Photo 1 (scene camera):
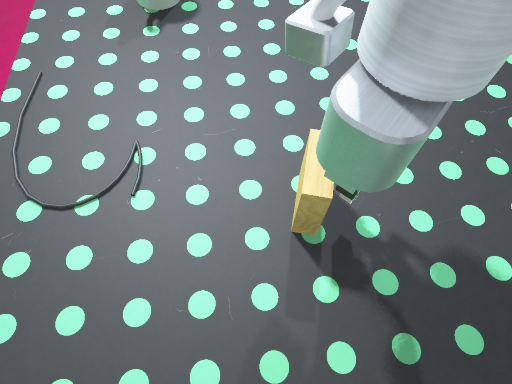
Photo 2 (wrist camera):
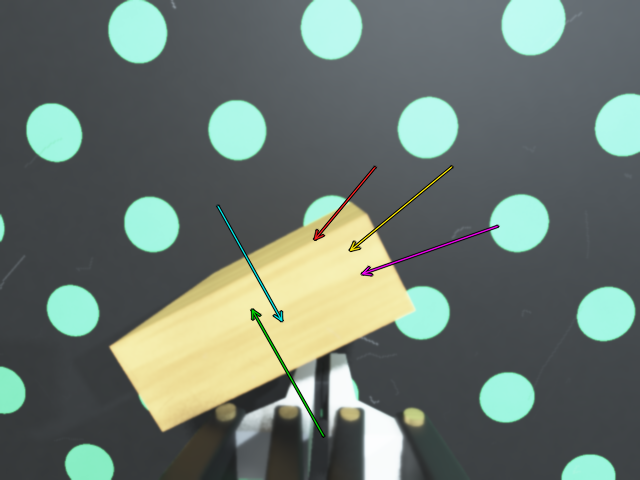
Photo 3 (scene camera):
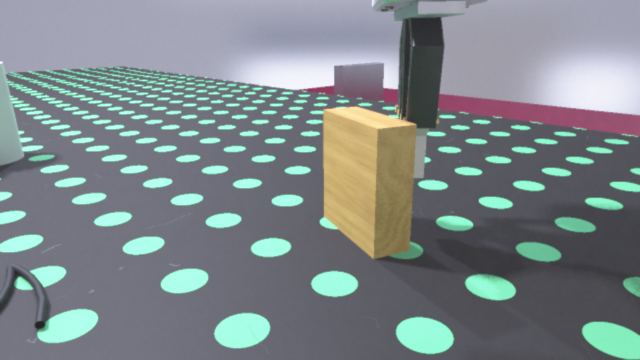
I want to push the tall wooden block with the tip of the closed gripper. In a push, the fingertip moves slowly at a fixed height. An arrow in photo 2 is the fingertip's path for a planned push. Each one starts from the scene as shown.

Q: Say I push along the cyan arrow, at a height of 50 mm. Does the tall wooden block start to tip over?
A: Yes.

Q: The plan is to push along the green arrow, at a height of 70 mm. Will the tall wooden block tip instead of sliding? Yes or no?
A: Yes

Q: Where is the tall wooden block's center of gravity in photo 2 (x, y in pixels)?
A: (282, 285)
